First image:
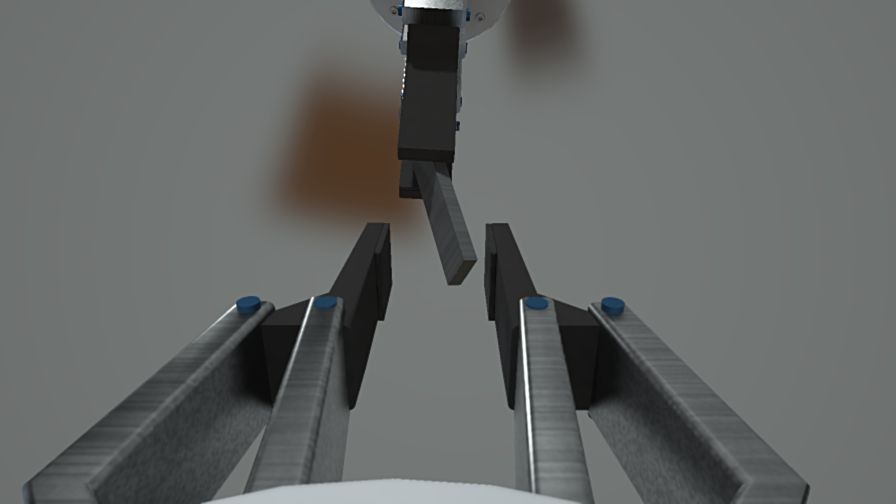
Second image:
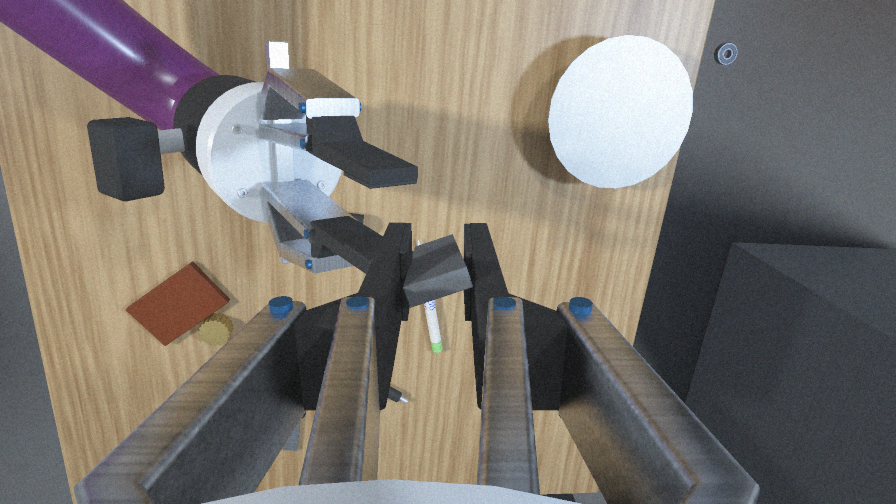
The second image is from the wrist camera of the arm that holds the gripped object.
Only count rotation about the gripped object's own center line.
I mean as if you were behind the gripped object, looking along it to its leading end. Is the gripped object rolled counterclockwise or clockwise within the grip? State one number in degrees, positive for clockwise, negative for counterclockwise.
-18
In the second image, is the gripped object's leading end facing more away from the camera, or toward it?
Away
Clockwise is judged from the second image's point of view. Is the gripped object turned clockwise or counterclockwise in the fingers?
Counterclockwise
